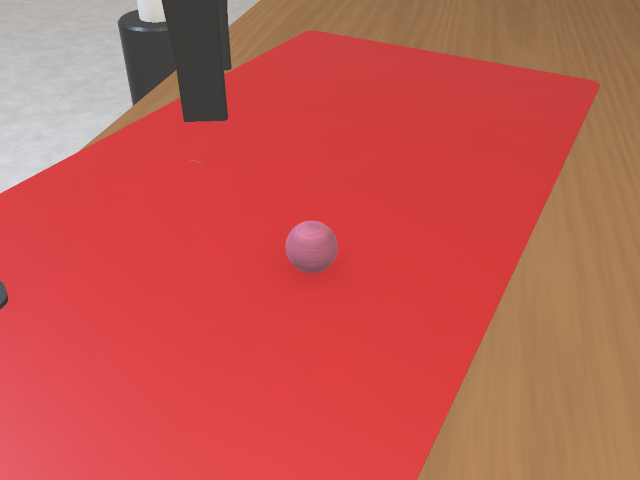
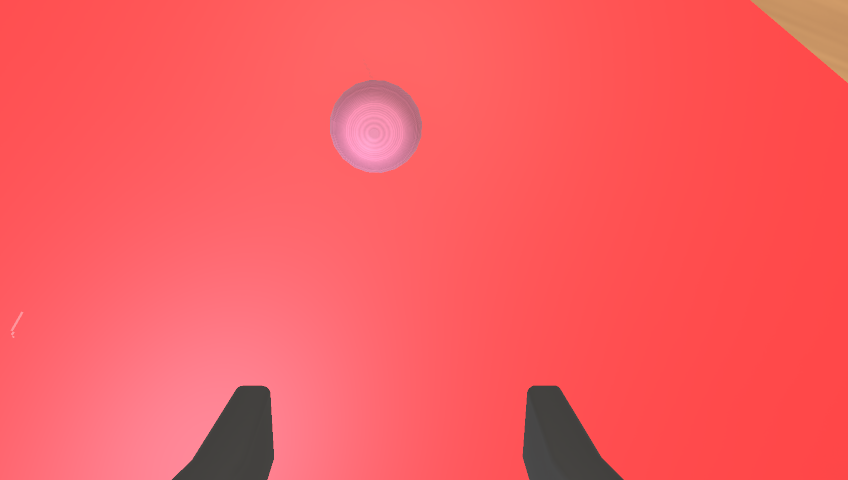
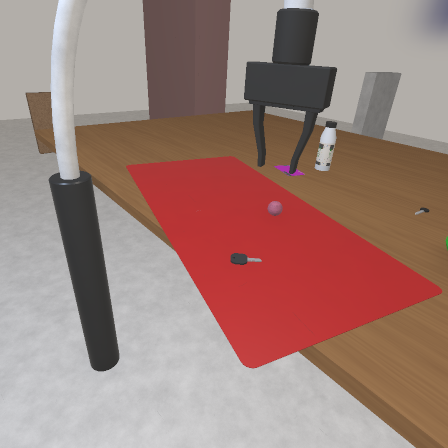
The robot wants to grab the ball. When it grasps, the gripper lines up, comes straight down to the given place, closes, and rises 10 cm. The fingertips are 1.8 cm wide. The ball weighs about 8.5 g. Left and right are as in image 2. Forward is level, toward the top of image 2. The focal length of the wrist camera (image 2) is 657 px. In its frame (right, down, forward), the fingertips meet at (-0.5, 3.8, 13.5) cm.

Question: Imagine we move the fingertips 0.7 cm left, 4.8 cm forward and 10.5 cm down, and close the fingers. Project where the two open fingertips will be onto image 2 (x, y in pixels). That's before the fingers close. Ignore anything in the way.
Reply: (299, 123) and (454, 125)

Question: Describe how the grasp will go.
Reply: It's held firmly, and lifts cleanly.

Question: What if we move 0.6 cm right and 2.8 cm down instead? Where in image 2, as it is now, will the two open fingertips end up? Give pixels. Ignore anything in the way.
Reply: (318, 360) and (529, 360)

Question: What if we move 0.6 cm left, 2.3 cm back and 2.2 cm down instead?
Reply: (270, 455) and (480, 454)

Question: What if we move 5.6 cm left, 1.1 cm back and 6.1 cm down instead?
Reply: (124, 345) and (301, 345)

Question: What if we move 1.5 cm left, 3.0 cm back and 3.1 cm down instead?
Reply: (243, 459) and (440, 458)

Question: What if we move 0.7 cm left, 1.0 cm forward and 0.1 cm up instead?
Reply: (234, 387) and (494, 386)

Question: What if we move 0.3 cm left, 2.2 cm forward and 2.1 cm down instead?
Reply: (267, 289) and (497, 290)

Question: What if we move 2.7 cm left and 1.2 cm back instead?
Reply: (147, 478) and (396, 477)
